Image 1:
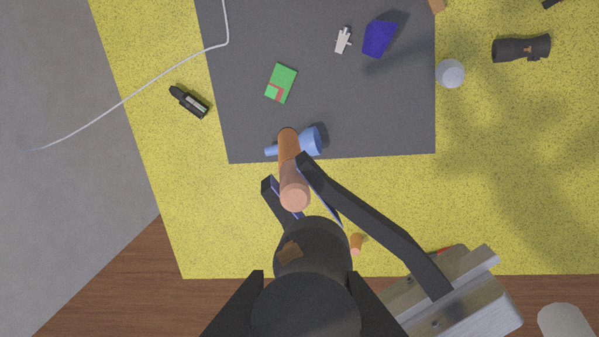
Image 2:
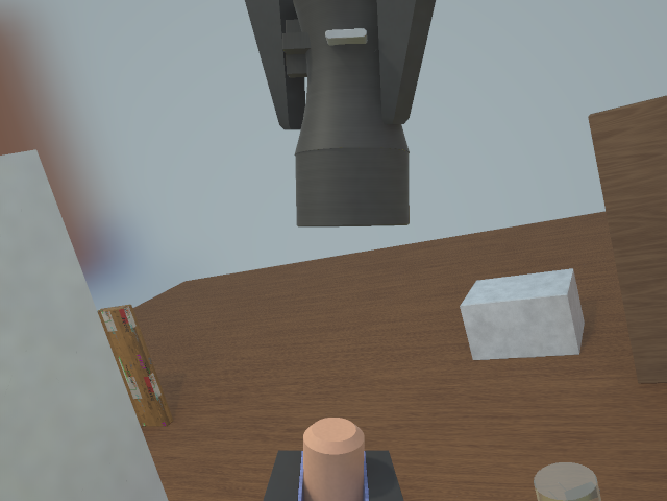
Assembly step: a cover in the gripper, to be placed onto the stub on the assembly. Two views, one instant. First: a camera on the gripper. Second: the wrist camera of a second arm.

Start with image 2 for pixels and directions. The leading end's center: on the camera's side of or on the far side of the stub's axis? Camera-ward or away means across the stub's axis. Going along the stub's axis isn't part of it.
Camera's side

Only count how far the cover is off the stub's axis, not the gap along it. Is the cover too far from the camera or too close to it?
Too close to the camera, by 1.7 mm.

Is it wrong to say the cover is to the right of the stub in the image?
No

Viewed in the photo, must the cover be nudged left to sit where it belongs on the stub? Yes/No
Yes

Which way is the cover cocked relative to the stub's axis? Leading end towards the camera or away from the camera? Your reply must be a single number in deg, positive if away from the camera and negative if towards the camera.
-11

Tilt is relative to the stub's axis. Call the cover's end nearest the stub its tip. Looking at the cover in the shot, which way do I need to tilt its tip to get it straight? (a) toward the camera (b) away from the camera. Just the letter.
b

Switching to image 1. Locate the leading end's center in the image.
(314, 249)

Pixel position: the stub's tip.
(295, 199)

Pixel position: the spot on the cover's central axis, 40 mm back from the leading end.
(307, 305)

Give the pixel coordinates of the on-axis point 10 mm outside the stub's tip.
(296, 207)

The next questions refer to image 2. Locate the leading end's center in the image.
(352, 225)

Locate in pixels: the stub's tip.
(333, 429)

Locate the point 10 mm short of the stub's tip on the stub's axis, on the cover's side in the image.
(334, 391)

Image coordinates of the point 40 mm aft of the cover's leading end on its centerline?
(350, 36)

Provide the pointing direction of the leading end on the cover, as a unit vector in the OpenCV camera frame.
[0.02, 1.00, 0.05]

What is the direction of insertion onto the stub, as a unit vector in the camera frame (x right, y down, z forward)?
[0.00, 0.97, 0.25]

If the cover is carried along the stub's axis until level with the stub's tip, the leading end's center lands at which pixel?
(350, 433)

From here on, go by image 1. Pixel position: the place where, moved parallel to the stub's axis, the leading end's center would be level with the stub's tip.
(304, 197)

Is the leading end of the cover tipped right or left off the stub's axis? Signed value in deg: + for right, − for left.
6

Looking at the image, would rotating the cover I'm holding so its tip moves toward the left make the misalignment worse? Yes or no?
No

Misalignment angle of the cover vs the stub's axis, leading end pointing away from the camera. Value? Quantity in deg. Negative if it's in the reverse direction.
10

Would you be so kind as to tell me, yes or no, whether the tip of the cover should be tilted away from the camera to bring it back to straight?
No
